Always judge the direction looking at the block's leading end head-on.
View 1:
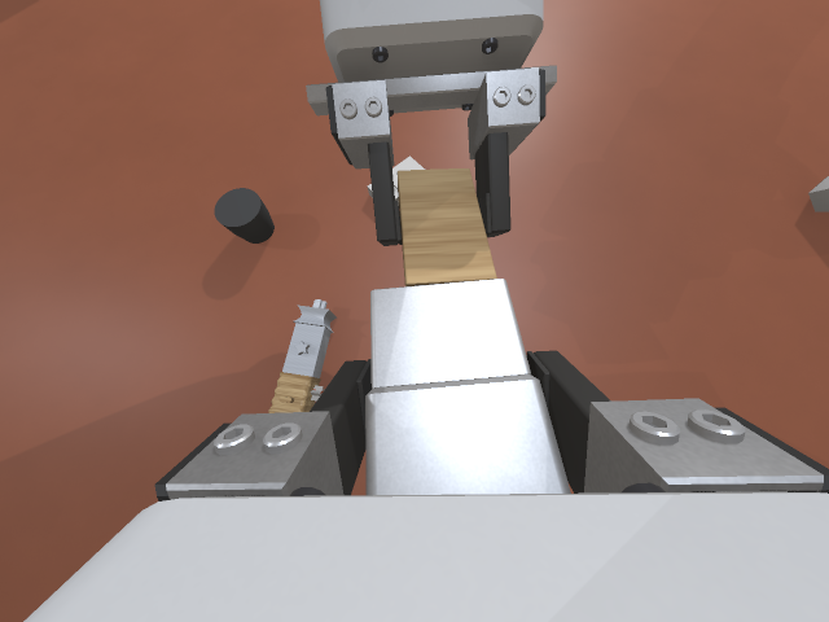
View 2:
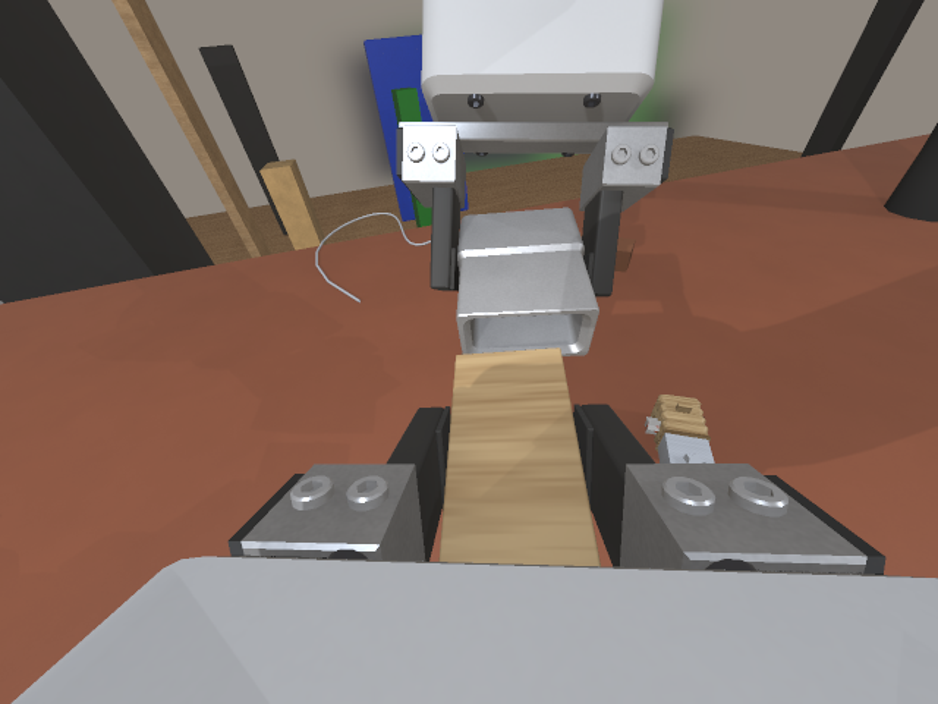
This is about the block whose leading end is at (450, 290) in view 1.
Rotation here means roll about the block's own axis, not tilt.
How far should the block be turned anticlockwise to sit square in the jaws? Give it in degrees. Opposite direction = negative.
3
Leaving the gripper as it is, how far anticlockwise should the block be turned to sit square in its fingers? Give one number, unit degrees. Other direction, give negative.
3
